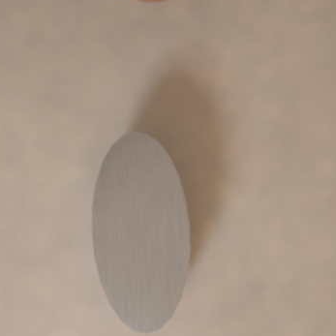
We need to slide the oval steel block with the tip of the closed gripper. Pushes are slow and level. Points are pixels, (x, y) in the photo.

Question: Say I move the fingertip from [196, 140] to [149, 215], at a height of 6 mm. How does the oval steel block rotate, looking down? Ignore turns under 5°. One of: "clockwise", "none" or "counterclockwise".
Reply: counterclockwise
